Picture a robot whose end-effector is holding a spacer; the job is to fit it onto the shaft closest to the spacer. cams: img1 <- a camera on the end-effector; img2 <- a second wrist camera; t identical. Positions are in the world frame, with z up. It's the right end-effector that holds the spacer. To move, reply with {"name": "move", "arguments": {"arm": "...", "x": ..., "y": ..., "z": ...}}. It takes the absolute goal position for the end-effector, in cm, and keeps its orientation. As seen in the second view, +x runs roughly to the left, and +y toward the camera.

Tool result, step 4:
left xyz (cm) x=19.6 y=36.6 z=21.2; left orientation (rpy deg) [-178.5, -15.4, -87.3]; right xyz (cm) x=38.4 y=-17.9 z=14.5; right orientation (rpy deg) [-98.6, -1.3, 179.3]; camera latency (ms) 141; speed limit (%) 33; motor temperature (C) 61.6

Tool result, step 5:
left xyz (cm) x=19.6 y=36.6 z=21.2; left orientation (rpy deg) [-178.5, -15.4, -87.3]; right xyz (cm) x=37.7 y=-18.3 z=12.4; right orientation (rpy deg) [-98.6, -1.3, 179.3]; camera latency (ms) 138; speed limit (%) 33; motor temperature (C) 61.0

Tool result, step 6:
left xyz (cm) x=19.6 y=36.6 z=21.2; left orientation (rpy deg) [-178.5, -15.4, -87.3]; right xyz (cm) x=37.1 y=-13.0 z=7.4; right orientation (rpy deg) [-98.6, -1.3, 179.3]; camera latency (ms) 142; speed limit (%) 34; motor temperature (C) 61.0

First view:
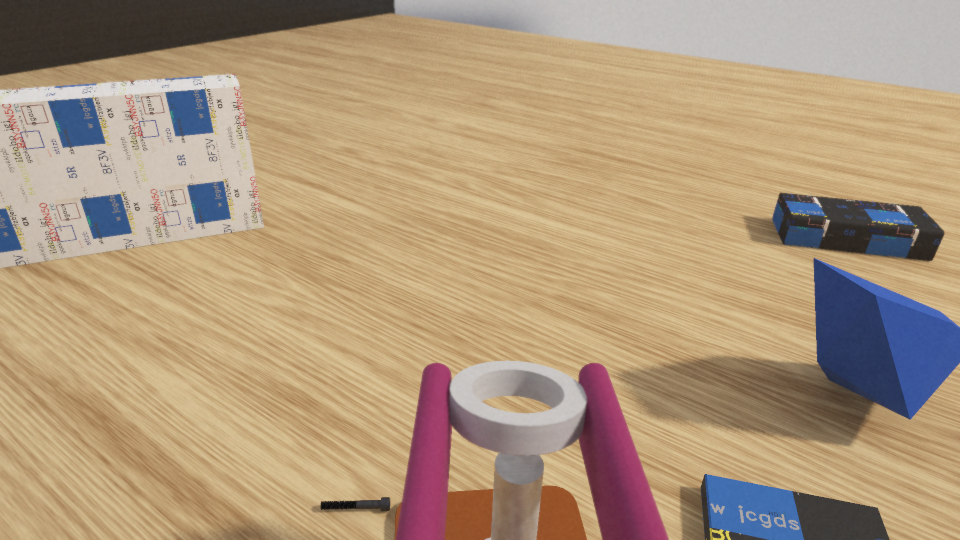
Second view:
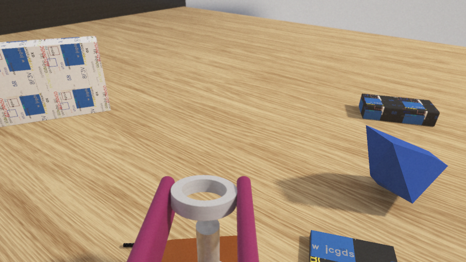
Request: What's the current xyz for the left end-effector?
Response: x=19.6 y=36.6 z=21.2
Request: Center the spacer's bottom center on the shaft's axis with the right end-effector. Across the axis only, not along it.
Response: {"name": "move", "arguments": {"arm": "right", "x": 36.9, "y": -12.9, "z": 7.4}}
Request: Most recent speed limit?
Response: 34%
